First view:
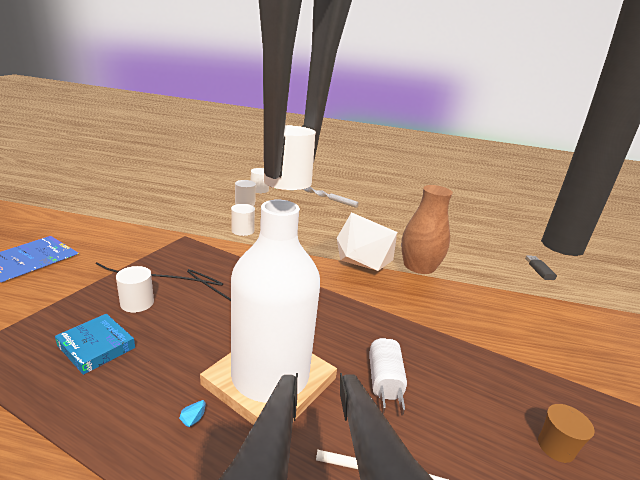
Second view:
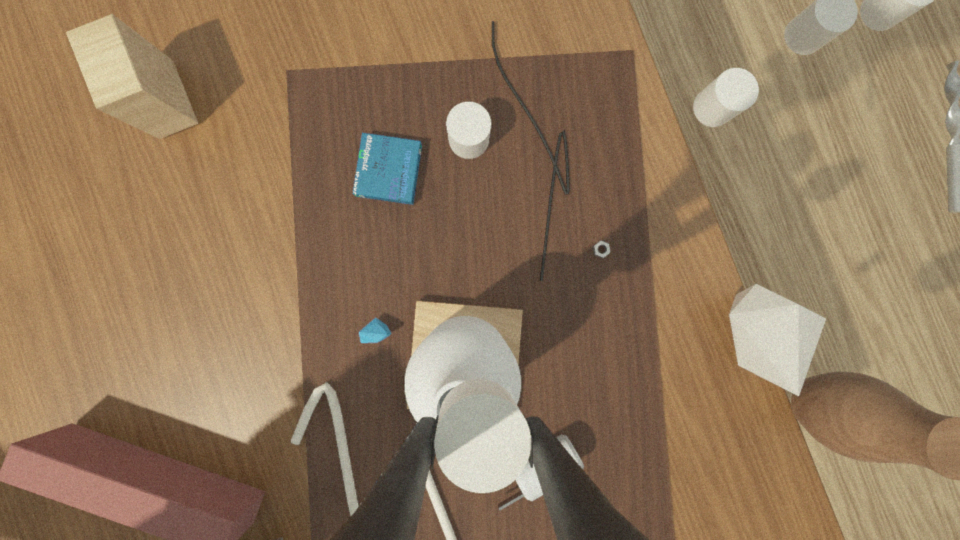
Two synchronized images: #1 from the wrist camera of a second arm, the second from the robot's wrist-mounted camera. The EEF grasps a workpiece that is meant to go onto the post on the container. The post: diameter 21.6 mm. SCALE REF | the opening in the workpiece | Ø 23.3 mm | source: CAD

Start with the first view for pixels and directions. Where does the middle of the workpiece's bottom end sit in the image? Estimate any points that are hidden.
(287, 182)

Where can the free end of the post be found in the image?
(280, 206)

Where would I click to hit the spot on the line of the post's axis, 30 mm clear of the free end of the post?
(283, 154)

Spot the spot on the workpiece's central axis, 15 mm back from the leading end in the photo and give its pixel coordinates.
(289, 156)

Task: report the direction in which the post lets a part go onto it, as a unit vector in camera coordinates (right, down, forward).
[-0.10, 0.88, 0.47]

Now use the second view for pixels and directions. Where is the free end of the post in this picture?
(460, 410)

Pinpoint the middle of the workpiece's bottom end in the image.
(478, 418)

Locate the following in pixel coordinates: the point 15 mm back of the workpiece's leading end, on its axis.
(480, 430)

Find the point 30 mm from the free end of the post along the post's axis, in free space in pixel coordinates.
(458, 435)

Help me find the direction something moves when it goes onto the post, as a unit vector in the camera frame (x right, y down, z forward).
[-0.02, 0.04, 1.00]

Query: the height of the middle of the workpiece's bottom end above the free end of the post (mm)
12.7

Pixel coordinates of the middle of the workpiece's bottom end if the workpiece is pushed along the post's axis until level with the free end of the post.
(478, 409)

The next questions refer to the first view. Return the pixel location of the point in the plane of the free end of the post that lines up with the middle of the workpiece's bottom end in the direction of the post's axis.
(286, 203)

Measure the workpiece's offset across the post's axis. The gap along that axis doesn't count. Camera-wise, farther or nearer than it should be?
Farther

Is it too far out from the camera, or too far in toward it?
Too far out from the camera, 5.6 mm.

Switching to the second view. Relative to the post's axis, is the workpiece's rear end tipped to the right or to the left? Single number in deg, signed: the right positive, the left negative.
+1

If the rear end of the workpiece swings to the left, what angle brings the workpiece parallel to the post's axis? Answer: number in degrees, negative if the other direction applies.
+1
